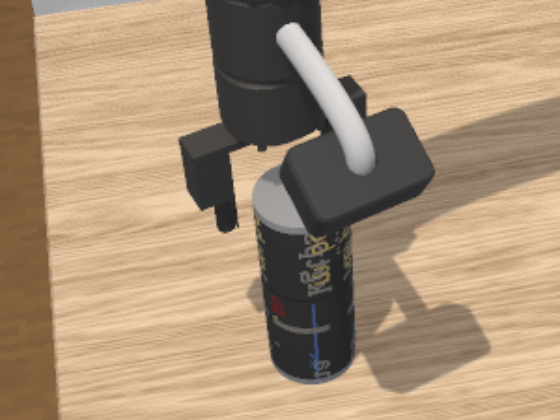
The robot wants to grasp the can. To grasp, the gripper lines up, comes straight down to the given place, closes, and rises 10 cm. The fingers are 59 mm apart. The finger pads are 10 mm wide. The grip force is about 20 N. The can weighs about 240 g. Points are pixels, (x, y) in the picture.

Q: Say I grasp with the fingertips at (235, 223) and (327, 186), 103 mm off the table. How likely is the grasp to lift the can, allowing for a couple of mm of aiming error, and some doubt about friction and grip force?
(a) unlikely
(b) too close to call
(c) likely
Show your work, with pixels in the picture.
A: Way in: clear.
The fingers overlap it by 31 mm from their tips.
They meet a corner or a slope.
That's too steep for friction to hold.
Answer: a
